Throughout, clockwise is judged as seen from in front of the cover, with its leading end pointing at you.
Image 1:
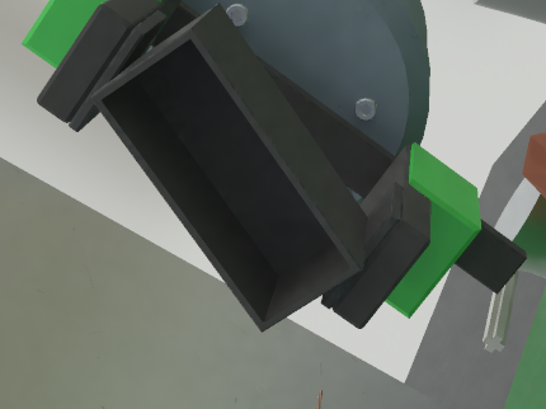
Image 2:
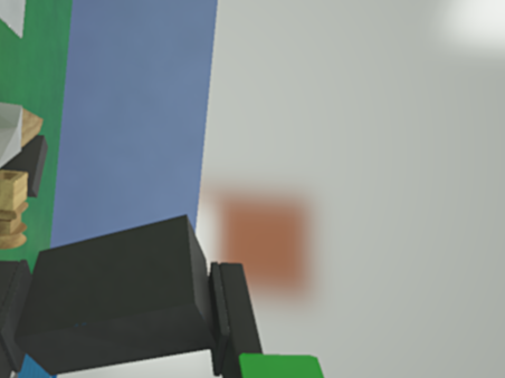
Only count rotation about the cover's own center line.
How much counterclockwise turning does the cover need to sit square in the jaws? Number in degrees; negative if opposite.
+20
